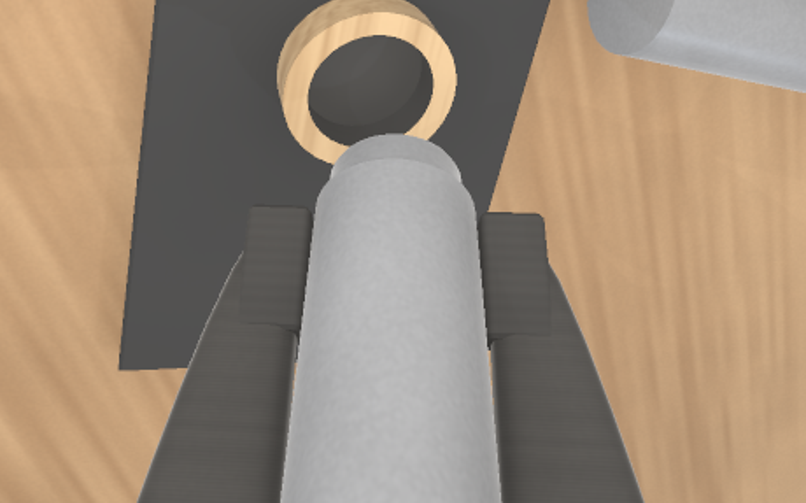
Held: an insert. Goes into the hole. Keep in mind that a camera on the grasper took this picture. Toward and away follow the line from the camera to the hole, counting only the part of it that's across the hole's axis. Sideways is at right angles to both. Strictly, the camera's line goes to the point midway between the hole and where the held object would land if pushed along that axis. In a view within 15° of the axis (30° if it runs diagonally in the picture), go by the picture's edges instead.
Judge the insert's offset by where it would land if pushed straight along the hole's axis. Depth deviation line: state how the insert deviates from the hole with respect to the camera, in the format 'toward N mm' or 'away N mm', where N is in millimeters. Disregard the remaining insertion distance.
away 6 mm
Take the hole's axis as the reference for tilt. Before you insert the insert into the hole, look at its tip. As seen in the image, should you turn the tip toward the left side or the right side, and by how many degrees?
The left side, 18 degrees
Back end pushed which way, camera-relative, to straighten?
Toward the camera.
